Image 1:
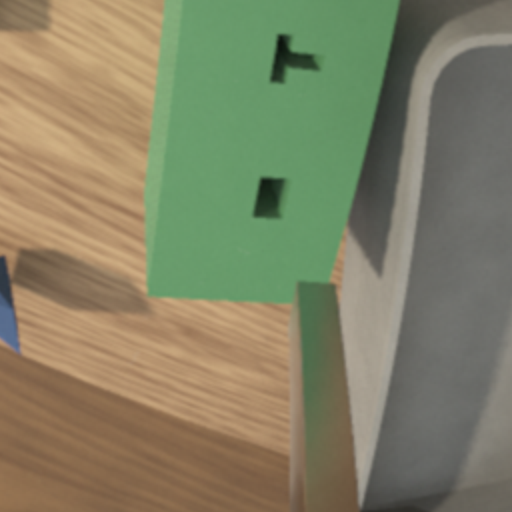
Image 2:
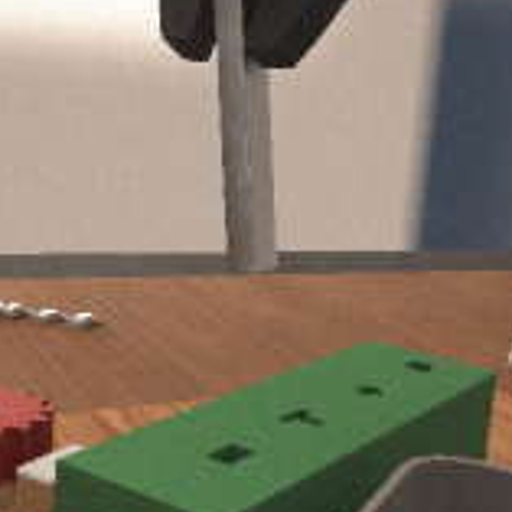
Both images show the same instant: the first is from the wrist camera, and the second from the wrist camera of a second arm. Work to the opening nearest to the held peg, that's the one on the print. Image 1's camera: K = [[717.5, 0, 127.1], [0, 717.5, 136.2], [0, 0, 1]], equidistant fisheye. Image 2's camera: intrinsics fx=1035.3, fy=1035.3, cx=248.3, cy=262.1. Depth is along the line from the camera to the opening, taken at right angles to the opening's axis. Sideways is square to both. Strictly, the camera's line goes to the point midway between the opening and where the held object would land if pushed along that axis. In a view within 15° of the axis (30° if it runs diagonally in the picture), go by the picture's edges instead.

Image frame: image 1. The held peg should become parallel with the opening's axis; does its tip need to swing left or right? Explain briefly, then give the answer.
Tip at [311, 306]
30 mm back along its center line: [320, 436]
If it were straight, that would be at [351, 437]
The difference has a component of 29.4 px left
At about 7.05 px/mm, that's 29.4 / 7.05 = 4.2 mm
Its tail end leans asin(4.2 / 30) = 8° that way, so its tip points right
So: left
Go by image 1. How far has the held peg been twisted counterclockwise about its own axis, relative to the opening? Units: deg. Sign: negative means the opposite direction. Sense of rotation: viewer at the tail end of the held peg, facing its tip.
4
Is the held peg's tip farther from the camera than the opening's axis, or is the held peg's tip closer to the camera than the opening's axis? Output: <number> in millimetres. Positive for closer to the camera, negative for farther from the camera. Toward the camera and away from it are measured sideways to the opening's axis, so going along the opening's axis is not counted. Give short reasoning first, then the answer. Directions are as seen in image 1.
Image 1: tip at [311, 306], opening at [271, 198]
Image 2: tip at [252, 269], opening at [230, 454]
Let g be the gap along the axis, d the offset away from image 1's camera, and s the offset to the right in image 1
s ≈ 1.1 mm
In image 1 it looks 20.1 mm out along the axis: 0.54 g + 0.84 d - 0.01 s = 20.1
In image 2 it looks 40.9 mm out along the axis: 0.93 g - 0.37 d - 0.05 s = 40.9
Solving: g = 42.7 mm, d = -3.5 mm
So: 3.5
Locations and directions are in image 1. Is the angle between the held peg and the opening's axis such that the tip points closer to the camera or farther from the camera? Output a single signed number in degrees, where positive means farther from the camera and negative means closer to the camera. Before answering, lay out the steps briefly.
If it were straight, the held peg would be seen about 42° from end-on
It's seen about 39° from end-on
Its tail end leans 42 - 39 = 3° closer to the camera, so its tip points farther from the camera
So: 3
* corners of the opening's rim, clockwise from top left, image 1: [260, 176], [291, 178], [282, 219], [252, 217]
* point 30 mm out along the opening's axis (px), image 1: [297, 279]
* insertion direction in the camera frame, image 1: [0.01, -0.44, 0.90]
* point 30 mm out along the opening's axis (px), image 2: [240, 327]
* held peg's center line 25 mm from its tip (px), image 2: [247, 157]
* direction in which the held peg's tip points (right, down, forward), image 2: [0.05, 0.99, 0.11]
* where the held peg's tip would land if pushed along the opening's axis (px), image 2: [238, 449]
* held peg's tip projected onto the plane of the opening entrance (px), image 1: [272, 183]
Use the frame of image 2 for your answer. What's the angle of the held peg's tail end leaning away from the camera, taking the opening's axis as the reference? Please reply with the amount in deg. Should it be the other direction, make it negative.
5
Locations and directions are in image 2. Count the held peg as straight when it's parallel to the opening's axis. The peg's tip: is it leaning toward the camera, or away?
toward
